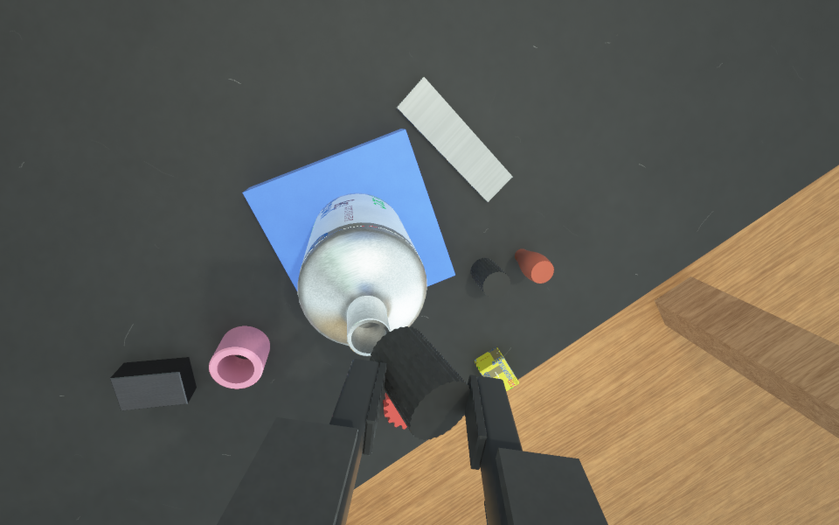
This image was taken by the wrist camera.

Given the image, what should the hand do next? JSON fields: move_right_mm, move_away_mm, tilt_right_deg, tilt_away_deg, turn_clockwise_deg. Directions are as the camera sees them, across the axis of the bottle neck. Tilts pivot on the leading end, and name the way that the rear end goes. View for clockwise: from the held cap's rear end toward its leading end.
{"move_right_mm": -9.1, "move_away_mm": -2.3, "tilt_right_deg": -18, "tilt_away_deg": -8, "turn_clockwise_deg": 0}
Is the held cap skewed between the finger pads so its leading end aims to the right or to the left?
Left
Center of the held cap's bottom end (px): [397, 352]
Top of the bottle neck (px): [369, 338]
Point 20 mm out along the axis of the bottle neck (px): [373, 372]
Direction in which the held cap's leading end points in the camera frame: [-0.49, -0.40, 0.77]
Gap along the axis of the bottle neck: 8.7 mm
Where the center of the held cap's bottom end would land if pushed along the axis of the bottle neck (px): [394, 338]
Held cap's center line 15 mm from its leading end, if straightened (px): [403, 380]
